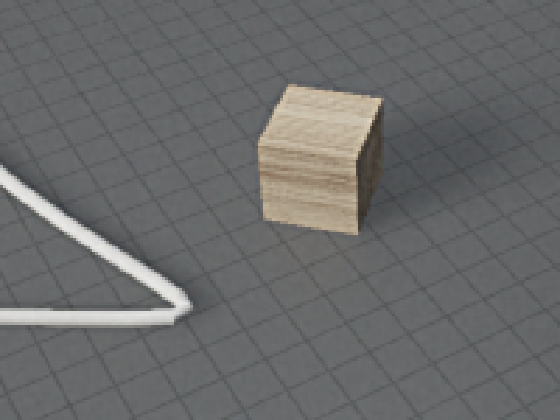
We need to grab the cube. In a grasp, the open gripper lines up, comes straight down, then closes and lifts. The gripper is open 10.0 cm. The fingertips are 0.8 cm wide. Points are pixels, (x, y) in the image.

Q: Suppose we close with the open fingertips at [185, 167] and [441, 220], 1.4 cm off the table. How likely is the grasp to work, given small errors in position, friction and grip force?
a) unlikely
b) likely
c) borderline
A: b
